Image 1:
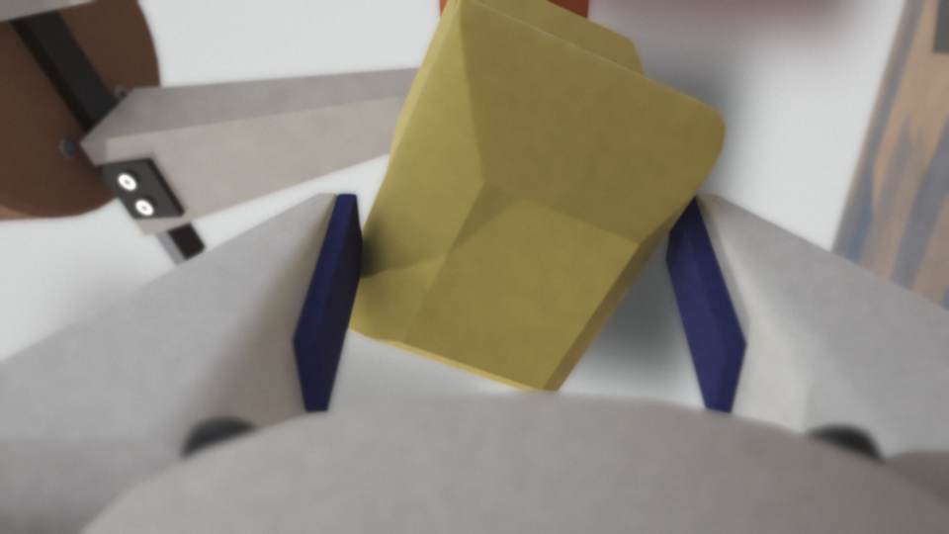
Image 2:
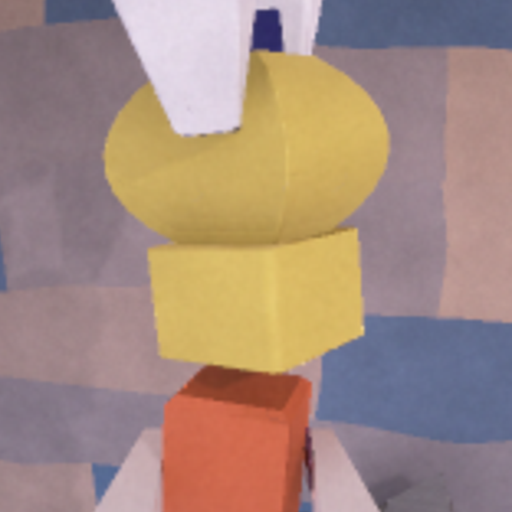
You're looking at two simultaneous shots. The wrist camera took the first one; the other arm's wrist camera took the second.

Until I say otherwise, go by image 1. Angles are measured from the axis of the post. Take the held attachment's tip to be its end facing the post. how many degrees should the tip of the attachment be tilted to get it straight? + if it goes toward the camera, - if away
+9.1°

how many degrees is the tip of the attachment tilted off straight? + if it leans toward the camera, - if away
-9.1°

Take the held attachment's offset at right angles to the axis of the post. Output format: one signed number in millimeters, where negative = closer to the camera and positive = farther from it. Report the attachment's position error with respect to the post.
4

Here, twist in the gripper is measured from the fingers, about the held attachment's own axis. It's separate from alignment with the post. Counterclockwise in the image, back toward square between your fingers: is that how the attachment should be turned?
Yes

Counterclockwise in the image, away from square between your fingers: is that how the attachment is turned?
No

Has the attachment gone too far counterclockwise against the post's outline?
No

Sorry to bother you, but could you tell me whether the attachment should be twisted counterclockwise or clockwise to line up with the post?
Counterclockwise
